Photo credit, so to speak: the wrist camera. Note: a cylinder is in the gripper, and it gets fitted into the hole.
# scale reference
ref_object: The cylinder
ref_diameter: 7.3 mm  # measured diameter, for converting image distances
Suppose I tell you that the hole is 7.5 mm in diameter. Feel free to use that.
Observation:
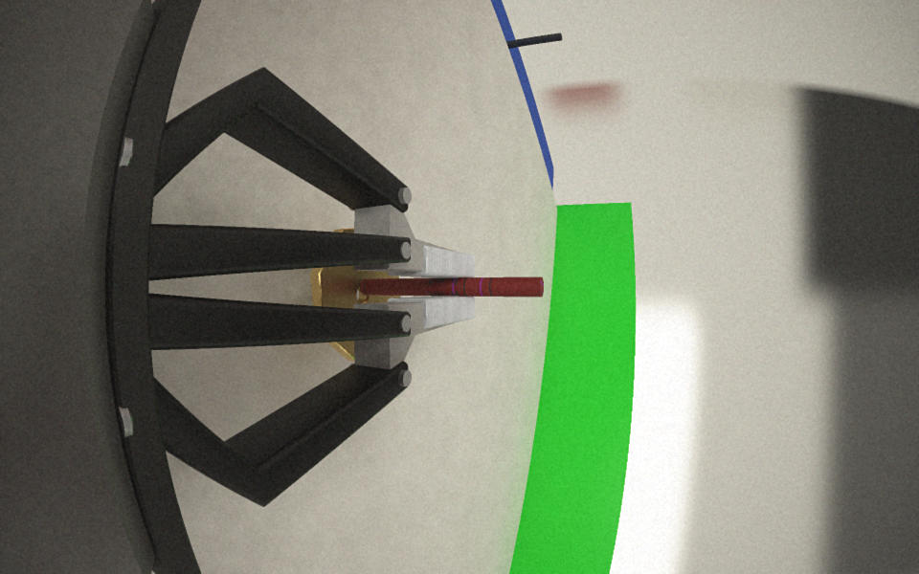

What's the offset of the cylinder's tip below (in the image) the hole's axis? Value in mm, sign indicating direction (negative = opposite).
-3

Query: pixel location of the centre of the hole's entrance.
[363, 294]

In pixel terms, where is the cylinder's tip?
[364, 286]

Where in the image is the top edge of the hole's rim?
[363, 286]

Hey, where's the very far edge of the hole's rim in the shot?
[368, 294]

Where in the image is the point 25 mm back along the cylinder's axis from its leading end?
[413, 286]

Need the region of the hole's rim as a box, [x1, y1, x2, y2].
[357, 286, 368, 303]

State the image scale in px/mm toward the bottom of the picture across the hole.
2.2

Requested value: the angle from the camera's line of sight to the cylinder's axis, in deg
52°

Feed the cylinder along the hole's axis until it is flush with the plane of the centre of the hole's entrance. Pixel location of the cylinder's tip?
[362, 286]

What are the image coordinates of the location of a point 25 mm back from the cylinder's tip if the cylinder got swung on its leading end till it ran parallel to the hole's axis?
[413, 286]
